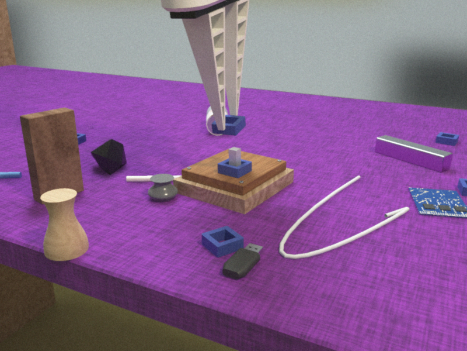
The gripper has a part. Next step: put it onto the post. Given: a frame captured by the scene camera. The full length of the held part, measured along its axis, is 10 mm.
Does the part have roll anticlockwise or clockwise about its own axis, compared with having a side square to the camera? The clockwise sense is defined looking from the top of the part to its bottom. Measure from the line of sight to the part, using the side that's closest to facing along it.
clockwise

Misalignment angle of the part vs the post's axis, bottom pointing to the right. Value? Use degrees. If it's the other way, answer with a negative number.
+5

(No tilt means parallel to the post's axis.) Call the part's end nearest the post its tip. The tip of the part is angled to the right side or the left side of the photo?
It is angled to the right side.

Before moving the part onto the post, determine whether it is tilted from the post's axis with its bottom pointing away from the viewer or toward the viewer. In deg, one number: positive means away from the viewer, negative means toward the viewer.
+7

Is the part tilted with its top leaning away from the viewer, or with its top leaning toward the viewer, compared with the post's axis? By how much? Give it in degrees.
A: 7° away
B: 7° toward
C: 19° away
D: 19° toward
B

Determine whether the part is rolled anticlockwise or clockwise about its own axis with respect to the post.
anticlockwise

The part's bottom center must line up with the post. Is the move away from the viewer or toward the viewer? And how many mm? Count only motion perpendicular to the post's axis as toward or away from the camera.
Unclear from this view: probably between 11 mm toward and 3 mm away. I'd look again from closer, or from another side.

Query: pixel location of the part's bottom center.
(229, 129)

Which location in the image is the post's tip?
(234, 148)

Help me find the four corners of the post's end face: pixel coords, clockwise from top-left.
(228, 149), (233, 146), (241, 148), (236, 150)

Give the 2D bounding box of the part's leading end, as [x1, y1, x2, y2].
[212, 123, 246, 135]

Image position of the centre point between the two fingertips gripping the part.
(228, 123)

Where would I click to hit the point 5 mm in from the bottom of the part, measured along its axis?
(228, 124)

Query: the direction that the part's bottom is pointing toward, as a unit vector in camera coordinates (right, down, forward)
[0.07, 0.88, 0.47]

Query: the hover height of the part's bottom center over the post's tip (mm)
19

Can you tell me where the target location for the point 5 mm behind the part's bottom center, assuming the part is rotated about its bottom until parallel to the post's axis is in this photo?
(229, 124)

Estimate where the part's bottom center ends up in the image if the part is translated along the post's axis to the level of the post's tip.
(229, 148)
